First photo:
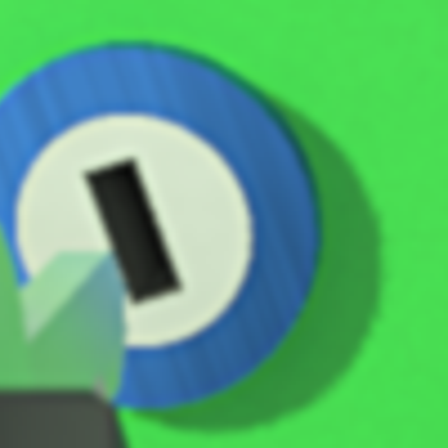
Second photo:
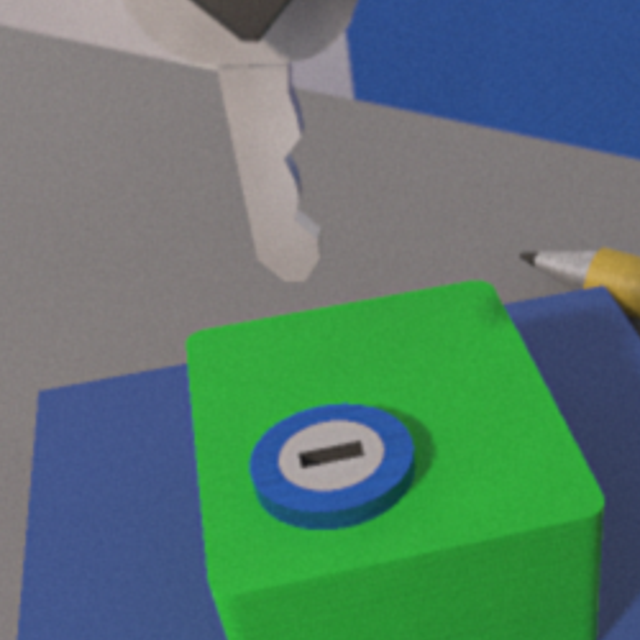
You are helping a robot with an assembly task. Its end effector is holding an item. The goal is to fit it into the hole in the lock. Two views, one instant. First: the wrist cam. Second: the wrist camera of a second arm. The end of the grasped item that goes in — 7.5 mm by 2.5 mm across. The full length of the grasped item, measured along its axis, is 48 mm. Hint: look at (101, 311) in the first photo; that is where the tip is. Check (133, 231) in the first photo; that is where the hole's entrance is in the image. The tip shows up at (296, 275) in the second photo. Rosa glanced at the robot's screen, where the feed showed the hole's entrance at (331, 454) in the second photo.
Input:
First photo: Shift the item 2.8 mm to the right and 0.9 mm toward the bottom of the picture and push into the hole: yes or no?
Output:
No. That move goes the wrong way. Turn the item 17 degrees anticlockwise, as seen from its rear end. Move the item 2.8 mm to the left and 0.9 mm toward the bottom of the picture. Then guide it straight in.
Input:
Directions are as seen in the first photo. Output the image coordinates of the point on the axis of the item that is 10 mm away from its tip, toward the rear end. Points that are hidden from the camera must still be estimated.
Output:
(62, 358)
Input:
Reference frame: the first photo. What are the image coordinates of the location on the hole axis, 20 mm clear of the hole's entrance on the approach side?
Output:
(66, 307)
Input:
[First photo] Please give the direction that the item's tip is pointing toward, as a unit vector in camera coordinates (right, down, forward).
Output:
[0.00, -0.32, 0.95]
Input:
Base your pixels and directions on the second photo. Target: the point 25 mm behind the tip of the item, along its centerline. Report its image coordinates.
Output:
(255, 55)
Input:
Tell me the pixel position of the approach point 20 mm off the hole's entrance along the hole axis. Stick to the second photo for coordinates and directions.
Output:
(307, 325)
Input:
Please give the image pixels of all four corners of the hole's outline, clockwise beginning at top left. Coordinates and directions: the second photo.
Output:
(297, 453), (360, 440), (365, 456), (301, 469)
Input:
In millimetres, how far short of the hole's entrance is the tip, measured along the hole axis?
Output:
24.9 mm
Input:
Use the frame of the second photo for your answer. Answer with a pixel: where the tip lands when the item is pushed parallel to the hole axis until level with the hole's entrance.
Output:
(327, 440)
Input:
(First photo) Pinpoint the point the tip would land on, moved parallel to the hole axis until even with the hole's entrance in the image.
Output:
(180, 216)
